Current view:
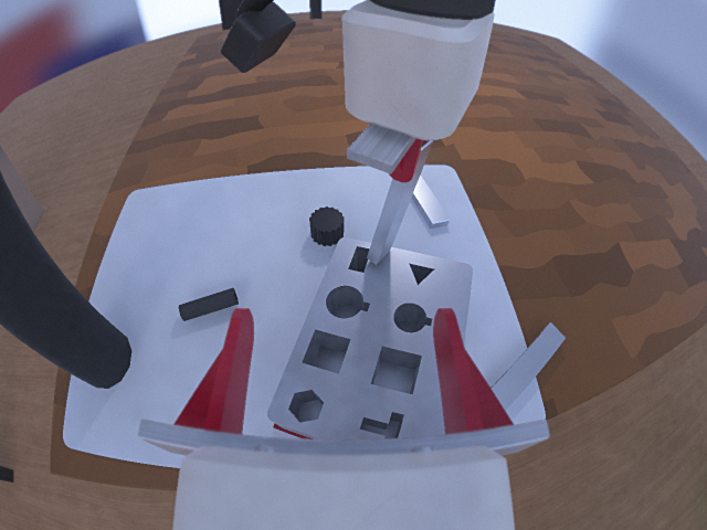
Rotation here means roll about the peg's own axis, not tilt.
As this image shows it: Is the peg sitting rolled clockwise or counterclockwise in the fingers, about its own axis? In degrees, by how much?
clockwise, 8°
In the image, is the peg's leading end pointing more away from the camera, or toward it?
away
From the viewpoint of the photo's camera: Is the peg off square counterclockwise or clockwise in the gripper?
clockwise
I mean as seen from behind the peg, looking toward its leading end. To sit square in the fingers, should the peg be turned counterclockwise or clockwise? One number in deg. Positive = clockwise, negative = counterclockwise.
-8
